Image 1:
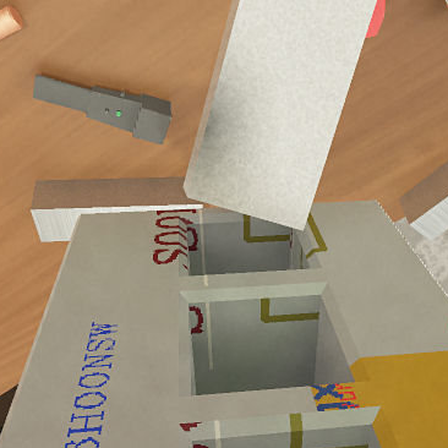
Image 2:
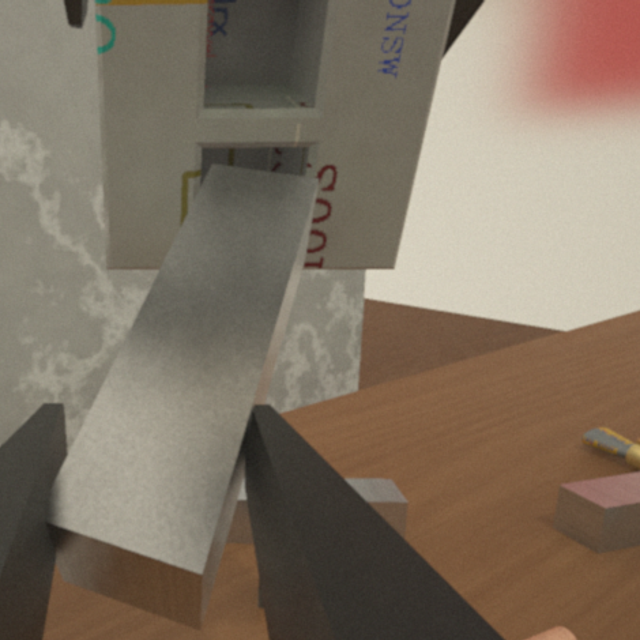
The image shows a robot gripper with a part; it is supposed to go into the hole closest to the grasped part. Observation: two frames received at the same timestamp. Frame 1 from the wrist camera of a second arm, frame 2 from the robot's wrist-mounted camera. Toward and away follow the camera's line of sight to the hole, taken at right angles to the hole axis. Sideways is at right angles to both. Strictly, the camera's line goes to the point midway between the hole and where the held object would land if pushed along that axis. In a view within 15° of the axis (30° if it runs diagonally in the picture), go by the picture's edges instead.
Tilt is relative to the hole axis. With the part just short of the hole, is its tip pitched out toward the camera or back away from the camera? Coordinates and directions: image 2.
Out toward the camera
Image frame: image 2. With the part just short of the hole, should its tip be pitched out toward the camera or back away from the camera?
Back away from the camera
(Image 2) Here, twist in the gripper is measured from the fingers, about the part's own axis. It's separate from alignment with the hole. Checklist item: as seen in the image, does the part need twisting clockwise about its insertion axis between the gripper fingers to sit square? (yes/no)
Yes
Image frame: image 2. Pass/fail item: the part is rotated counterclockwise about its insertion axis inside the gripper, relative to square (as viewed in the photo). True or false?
True
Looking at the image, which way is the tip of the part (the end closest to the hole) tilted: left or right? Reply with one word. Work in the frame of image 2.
right
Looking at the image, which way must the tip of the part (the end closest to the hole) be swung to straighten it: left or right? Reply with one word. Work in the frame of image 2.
left
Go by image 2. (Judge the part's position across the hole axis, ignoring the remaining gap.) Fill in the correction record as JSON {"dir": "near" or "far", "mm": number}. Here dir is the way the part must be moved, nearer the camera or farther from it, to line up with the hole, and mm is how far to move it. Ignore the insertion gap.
{"dir": "near", "mm": 1}
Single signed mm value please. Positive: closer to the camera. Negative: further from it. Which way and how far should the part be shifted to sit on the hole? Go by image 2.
1
